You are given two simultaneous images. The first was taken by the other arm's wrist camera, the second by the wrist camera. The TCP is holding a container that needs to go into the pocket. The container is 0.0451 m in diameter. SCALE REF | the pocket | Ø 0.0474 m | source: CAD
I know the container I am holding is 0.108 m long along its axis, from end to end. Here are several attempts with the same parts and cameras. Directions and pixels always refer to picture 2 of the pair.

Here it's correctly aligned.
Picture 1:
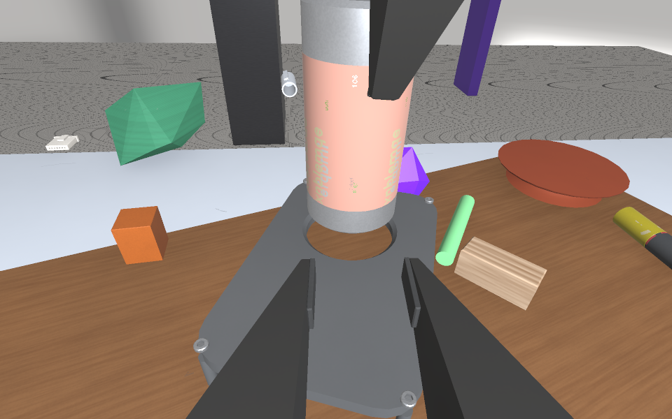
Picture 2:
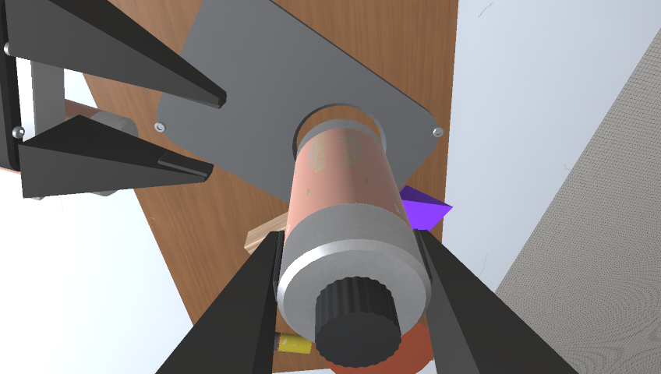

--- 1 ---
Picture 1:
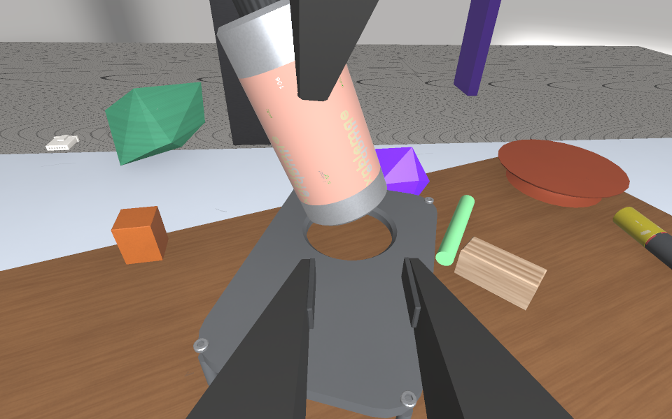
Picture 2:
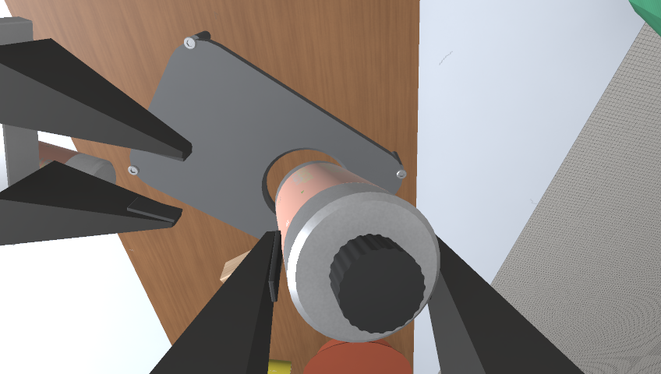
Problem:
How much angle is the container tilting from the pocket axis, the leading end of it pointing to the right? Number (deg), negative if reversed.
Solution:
-8.3

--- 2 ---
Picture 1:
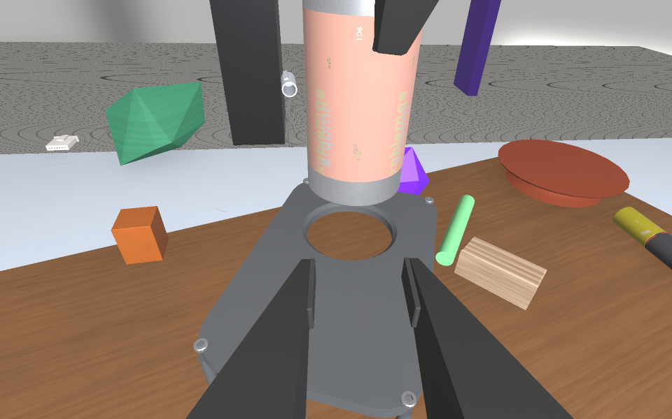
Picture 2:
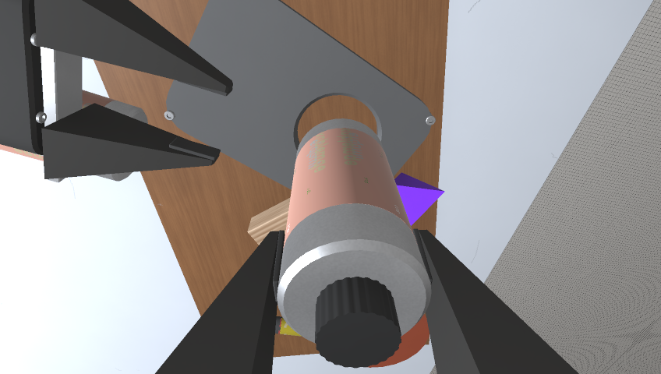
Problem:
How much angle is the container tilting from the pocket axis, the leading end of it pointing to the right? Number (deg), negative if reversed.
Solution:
-0.1
